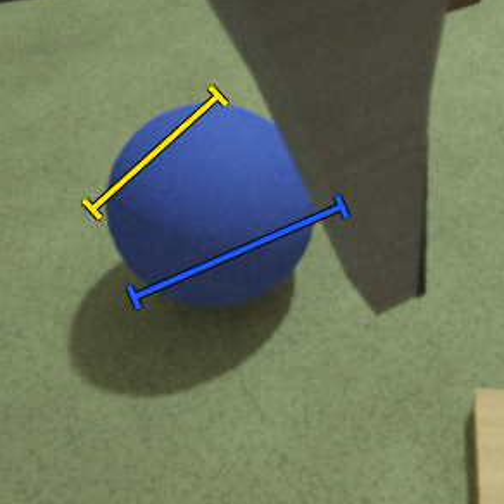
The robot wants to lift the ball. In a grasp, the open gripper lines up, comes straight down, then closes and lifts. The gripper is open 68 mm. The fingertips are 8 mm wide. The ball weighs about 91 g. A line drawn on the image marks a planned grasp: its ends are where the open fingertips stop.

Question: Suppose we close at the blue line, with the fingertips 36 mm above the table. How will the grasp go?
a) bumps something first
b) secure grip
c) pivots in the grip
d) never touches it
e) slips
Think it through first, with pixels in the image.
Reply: Open fingertips: (133, 297) and (341, 206)
Way in: clear.
The fingers overlap it by 22 mm from their tips.
They meet a corner or a slope.
That's too steep for friction to hold.
Answer: e
